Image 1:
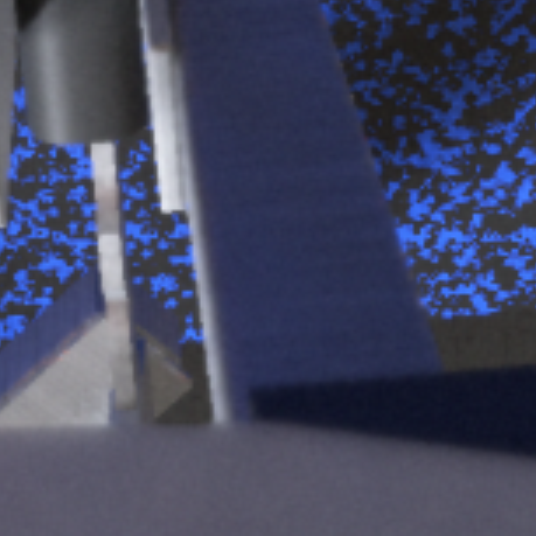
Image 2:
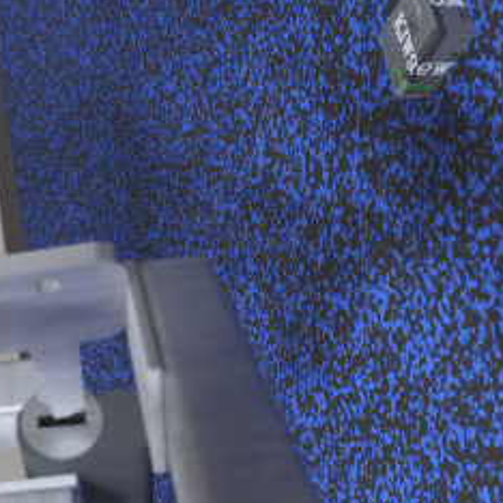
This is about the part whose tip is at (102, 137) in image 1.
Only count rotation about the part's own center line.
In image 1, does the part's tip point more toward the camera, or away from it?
toward

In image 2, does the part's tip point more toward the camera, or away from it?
away
